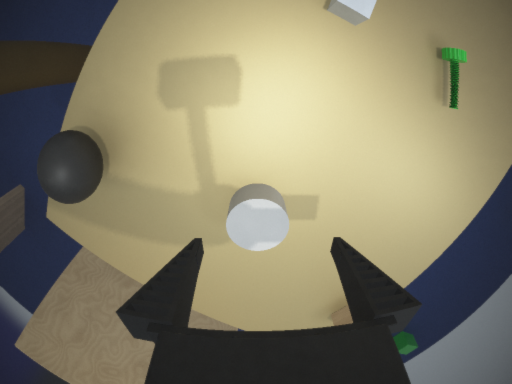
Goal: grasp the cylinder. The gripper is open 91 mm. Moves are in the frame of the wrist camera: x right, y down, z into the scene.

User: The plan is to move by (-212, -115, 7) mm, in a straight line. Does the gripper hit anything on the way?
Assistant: Yes.

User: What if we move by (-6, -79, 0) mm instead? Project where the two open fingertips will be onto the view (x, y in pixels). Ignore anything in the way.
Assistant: (195, 132) and (323, 133)

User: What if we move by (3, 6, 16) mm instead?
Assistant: (211, 248) and (328, 247)

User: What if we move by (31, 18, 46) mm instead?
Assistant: (249, 254) and (346, 250)

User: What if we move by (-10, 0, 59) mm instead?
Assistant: (206, 231) and (301, 231)
